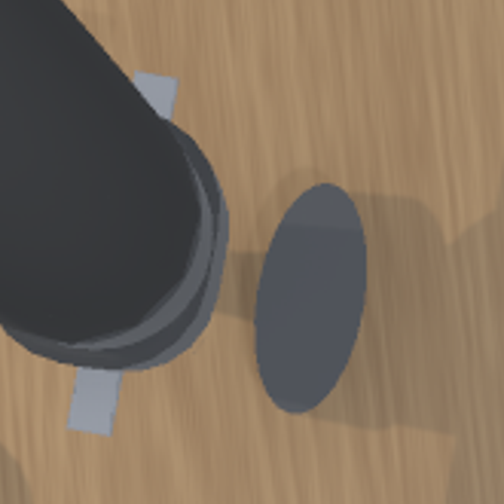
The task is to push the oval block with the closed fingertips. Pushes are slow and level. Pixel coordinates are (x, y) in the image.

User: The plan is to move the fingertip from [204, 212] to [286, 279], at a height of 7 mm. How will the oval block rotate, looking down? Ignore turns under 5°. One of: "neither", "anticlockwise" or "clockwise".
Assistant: neither
